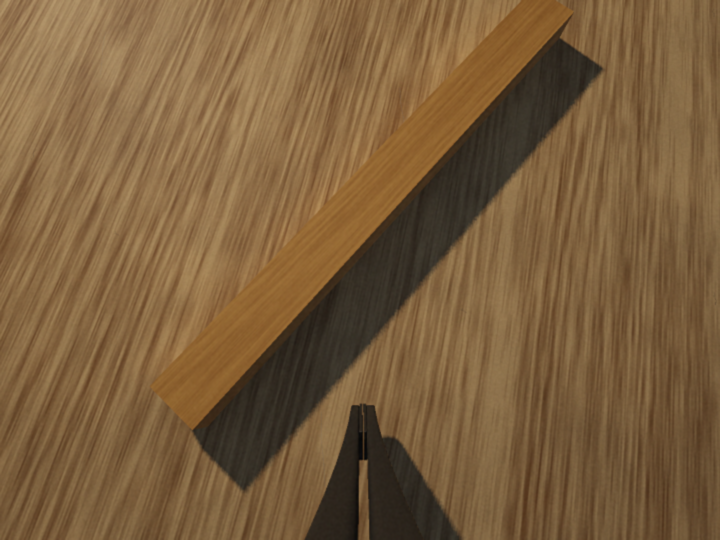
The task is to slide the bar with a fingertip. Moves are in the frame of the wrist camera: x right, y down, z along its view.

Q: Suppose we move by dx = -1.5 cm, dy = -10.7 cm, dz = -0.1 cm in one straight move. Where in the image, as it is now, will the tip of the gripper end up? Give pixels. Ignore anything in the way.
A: (323, 137)

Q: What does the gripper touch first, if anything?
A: Nothing
